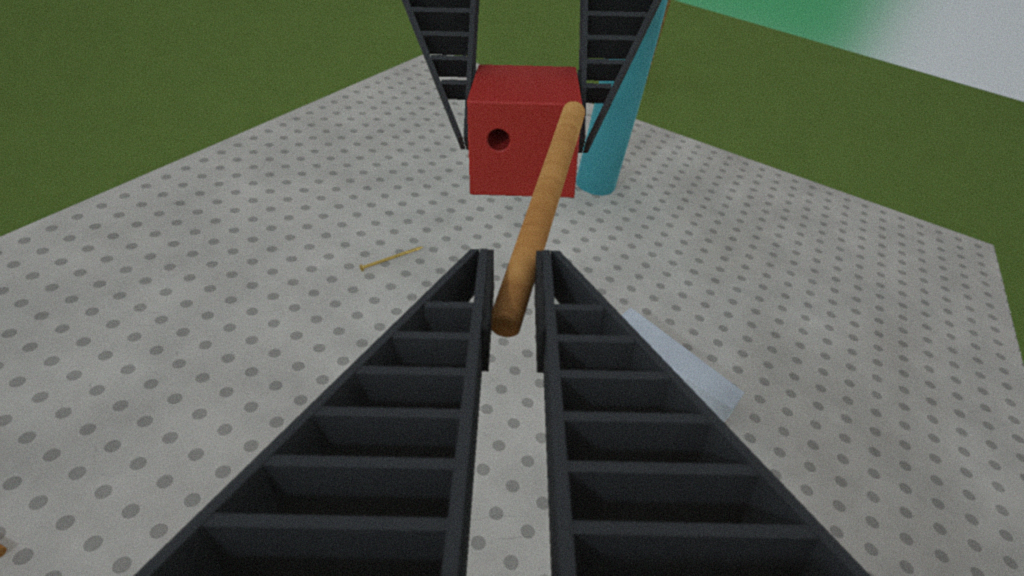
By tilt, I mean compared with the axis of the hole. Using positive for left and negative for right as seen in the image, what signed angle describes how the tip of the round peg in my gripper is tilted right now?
-11°
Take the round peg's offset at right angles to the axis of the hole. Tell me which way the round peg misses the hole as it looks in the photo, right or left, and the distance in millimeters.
Right, 20 millimeters
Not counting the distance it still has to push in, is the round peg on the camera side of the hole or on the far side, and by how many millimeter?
On the camera side, 12 mm.
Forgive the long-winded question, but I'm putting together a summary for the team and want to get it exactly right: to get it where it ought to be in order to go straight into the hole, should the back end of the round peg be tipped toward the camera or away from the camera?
Toward
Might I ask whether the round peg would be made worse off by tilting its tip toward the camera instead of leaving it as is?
Yes
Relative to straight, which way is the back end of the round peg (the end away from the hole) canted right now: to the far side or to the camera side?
Far side
